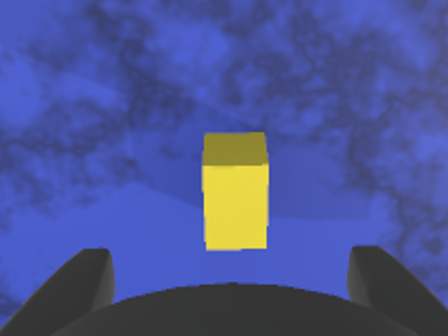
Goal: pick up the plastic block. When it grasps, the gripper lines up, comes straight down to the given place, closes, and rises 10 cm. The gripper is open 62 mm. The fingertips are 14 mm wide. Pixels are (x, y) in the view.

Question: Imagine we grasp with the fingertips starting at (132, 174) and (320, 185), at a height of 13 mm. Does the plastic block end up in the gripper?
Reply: Yes
